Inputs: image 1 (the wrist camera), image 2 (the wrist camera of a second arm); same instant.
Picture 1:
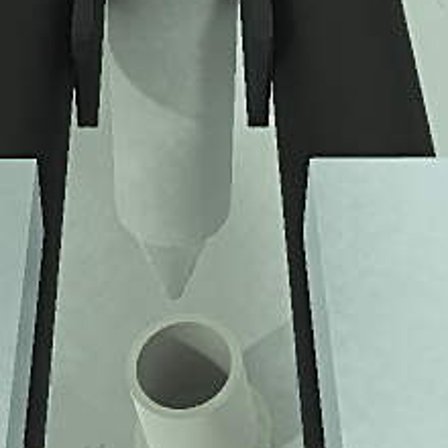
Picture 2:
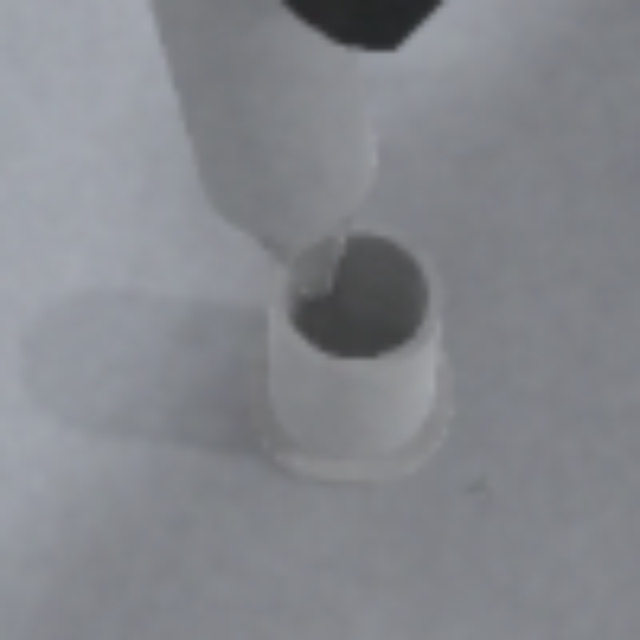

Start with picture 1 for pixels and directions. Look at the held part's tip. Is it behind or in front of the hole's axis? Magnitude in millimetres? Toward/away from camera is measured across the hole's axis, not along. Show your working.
Picture 1: lower end at [173, 292], hole at [183, 364]
Picture 2: lower end at [317, 287], hole at [356, 295]
Let g be the gap along the axis, d the offset away from picture 1's camera, and s the offset to the right in picture 1
s ≈ 1.2 mm
In picture 1 it looks 8.8 mm out along the axis: 0.53 g + 0.85 d - 0.01 s = 8.8
In picture 2 it looks 0.5 mm out along the axis: 0.48 g - 0.79 d + 0.38 s = 0.5
Solving: g = 8.5 mm, d = 5.1 mm
=> 5.1 mm behind
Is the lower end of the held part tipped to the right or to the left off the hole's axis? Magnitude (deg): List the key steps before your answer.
Lower end at [173, 292]
30 mm back along its center line: [172, 128]
If it were straight, that would be at [132, 140]
The difference has a component of 42.2 px to the right
At about 8.81 px/mm, that's 42.2 / 8.81 = 4.8 mm
Its top leans asin(4.8 / 30) = 9° that way, so its lower end points to the left
=> 9° left
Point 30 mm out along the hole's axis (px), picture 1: [144, 222]
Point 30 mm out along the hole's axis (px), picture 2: [367, 106]
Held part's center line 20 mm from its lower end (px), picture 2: [284, 146]
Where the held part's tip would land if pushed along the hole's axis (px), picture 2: [316, 334]
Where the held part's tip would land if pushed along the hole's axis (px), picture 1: [183, 329]
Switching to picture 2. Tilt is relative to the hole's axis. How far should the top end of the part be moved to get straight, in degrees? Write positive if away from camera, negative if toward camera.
-4°
